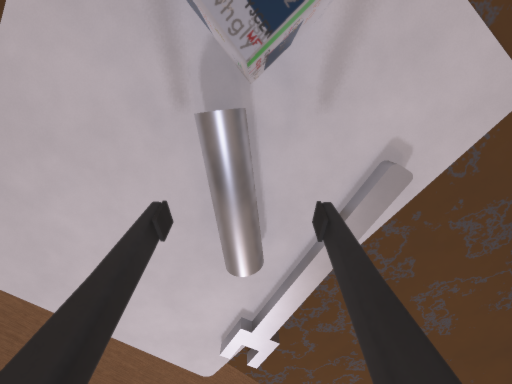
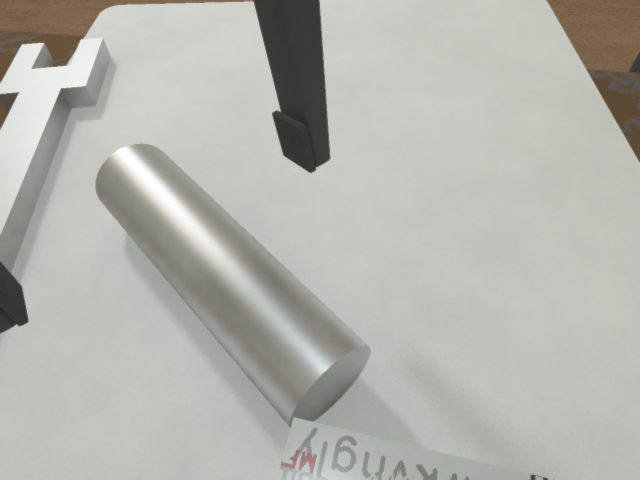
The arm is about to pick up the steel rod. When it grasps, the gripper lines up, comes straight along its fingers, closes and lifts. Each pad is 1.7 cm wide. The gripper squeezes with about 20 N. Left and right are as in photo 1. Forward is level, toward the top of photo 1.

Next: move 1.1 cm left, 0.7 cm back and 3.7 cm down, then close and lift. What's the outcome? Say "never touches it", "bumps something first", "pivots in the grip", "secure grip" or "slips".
secure grip

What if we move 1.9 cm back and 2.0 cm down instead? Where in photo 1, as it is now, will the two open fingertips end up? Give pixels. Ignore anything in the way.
[185, 222] and [303, 222]
